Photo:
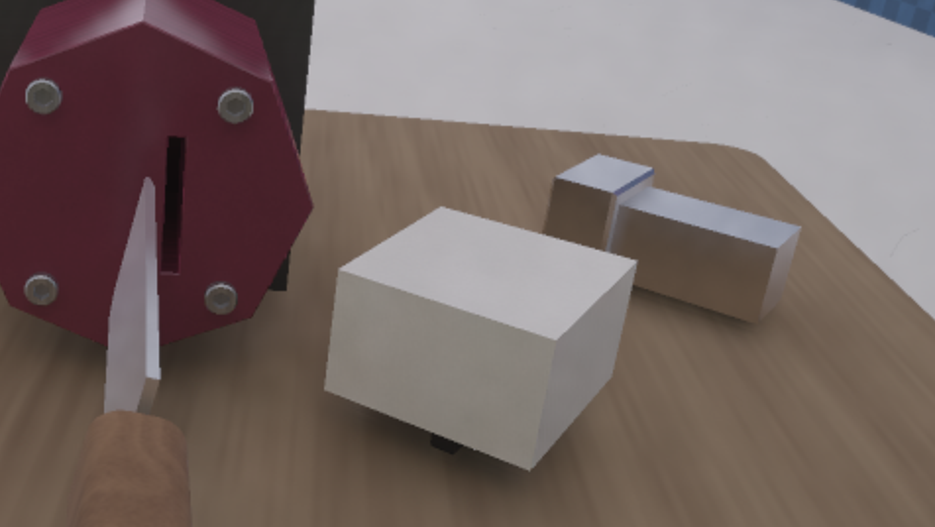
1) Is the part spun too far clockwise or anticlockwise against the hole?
clockwise

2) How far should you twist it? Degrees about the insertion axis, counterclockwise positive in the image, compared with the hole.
+12

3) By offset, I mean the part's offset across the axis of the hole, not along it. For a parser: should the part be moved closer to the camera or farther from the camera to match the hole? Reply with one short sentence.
It should be moved closer to the camera.

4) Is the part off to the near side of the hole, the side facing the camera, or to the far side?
far

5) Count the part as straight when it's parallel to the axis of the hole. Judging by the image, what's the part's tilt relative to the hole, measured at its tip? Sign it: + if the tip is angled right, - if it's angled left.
-2°

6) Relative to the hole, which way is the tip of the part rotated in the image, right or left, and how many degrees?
Left, 2 degrees

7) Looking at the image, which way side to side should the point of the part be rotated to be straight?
Right

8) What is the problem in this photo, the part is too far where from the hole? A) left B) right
A

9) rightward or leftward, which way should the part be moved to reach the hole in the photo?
rightward
